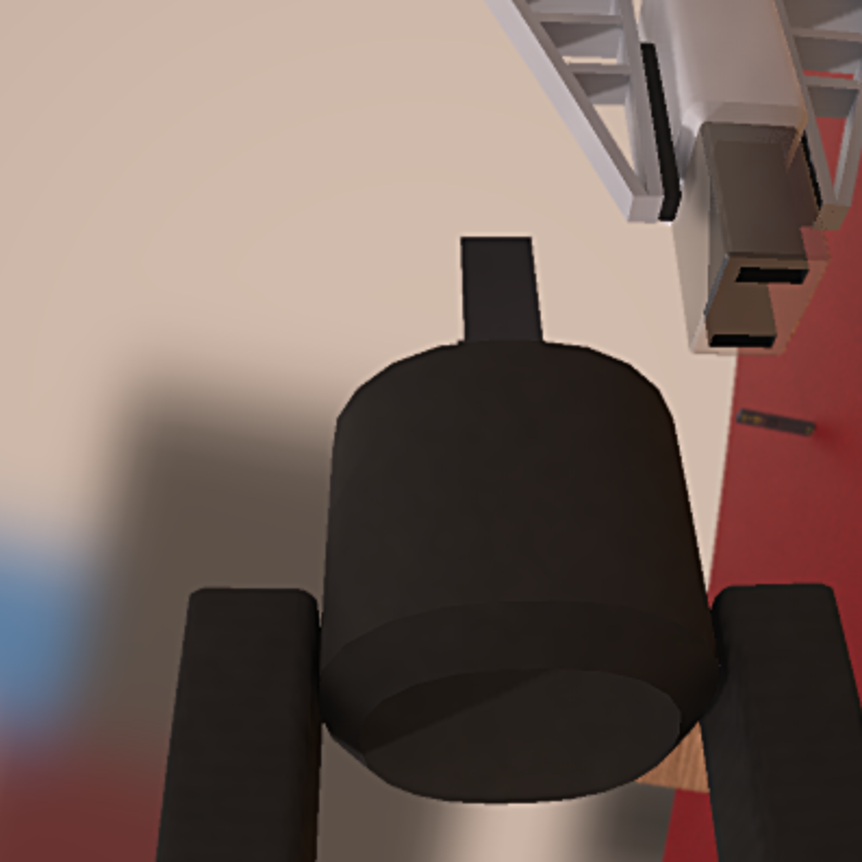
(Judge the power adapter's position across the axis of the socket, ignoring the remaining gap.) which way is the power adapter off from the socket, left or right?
left
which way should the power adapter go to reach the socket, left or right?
right
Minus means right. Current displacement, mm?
26.2 mm
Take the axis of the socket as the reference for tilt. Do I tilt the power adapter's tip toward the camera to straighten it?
Yes.
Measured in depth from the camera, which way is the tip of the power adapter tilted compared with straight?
Away from the camera
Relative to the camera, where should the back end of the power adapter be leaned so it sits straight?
Away from the camera
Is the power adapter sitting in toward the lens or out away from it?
in
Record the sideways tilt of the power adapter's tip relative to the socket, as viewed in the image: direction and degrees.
Left, 3°
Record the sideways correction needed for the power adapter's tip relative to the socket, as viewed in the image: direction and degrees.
Right, 3°
